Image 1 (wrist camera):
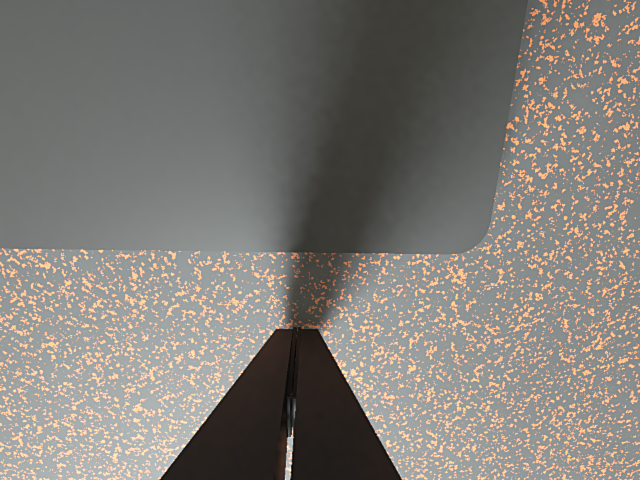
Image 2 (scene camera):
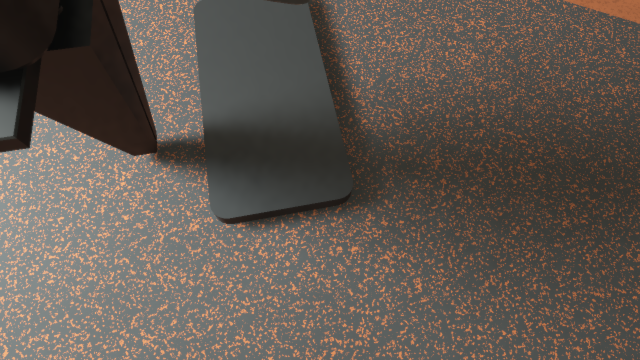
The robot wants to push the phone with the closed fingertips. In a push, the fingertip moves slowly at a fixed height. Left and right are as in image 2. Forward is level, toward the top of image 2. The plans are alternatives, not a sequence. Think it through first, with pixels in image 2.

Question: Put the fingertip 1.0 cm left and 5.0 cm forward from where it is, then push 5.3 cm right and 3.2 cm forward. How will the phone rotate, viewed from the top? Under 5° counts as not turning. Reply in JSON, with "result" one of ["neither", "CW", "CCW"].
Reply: Center of mass: (265, 91)
Path: (146, 74) to (237, 37)
Looking along the push, its line passes 4.8 cm left of the center of mass.
Pushing on the left turns it clockwise.
Answer: {"result": "CW"}

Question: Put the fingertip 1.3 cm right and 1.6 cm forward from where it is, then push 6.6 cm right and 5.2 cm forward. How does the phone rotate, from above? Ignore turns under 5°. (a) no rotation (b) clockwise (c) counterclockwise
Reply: Center of mass: (265, 91)
Path: (174, 121) to (289, 55)
Looking along the push, its line passes 1.4 cm left of the center of mass.
Pushing on the left turns it clockwise.
Answer: b

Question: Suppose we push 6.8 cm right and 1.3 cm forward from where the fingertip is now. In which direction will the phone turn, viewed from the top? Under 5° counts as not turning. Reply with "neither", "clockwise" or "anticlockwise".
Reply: Center of mass: (265, 91)
Path: (146, 145) to (267, 126)
Looking along the push, its line passes 2.5 cm right of the center of mass.
Pushing on the right turns it counterclockwise.
Answer: anticlockwise

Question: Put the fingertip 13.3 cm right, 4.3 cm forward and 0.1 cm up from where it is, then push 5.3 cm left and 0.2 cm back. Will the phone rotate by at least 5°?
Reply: Center of mass: (265, 91)
Path: (375, 85) to (288, 87)
Looking along the push, its line passes 0.2 cm right of the center of mass.
That leaves almost no lever to turn it.
Answer: No.

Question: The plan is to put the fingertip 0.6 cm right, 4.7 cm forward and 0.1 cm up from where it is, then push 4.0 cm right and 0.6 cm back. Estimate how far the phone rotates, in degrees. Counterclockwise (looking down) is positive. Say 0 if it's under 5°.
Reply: Center of mass: (265, 91)
Path: (170, 78) to (235, 86)
The line of the push goes through the center of mass.
That leaves almost no lever to turn it.
Answer: 0

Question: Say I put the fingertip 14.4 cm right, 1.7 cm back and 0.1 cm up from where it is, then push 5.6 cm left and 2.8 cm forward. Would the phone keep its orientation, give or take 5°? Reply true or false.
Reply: Center of mass: (265, 91)
Path: (402, 174) to (303, 130)
Looking along the push, its line passes 1.5 cm left of the center of mass.
Pushing on the left turns it clockwise.
Answer: false
